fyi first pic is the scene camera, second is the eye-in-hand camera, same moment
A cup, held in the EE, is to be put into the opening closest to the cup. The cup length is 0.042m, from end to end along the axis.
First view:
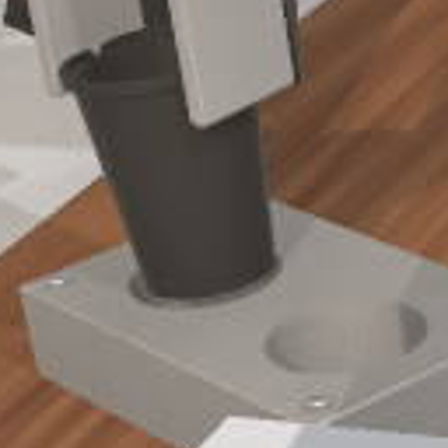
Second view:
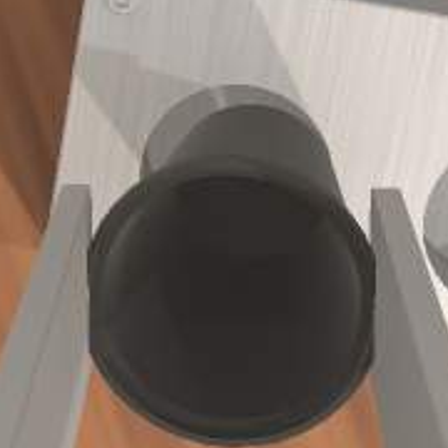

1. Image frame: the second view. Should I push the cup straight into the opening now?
Not yet. Swing the cup's back end 4° right, pivoting on its leading end. Move the cup 2 mm left. Then guide it straight in.
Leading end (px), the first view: x=211, y=273
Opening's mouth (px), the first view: x=205, y=274
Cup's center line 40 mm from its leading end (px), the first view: x=160, y=61
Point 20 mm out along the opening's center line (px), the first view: x=185, y=173
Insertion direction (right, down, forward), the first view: [0.11, 0.86, 0.50]
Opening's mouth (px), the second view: x=235, y=177
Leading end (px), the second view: x=252, y=184
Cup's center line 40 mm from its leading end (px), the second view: x=230, y=299
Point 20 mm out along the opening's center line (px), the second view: x=236, y=229
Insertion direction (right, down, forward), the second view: [0.02, -0.19, 0.98]
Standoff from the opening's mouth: 1 mm
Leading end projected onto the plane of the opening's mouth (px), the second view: x=252, y=181
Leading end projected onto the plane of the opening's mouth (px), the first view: x=212, y=278

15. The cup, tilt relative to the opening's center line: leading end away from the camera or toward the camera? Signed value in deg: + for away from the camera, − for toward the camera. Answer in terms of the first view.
-4

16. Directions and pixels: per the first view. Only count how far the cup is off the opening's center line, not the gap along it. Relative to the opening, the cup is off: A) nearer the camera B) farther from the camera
A
